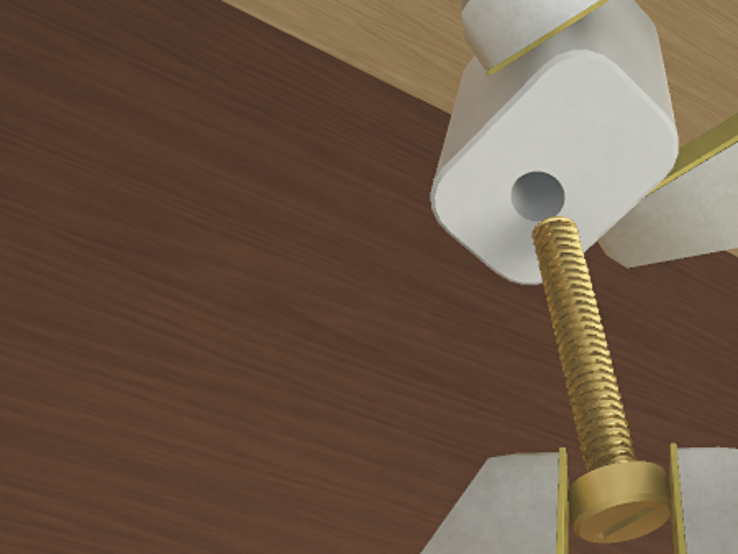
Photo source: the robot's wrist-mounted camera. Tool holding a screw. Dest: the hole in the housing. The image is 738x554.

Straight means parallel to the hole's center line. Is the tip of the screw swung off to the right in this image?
No.
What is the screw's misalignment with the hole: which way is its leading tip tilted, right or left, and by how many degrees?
Left, 13 degrees
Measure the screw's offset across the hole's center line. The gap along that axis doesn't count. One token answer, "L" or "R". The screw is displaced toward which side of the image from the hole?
R
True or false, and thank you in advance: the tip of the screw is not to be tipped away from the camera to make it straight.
False
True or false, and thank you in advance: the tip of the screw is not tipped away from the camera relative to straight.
True
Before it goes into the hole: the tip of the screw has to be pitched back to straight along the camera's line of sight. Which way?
Away from the lens
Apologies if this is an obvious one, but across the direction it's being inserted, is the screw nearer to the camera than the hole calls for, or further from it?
further
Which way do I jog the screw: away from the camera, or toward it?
toward
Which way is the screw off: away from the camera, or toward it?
away
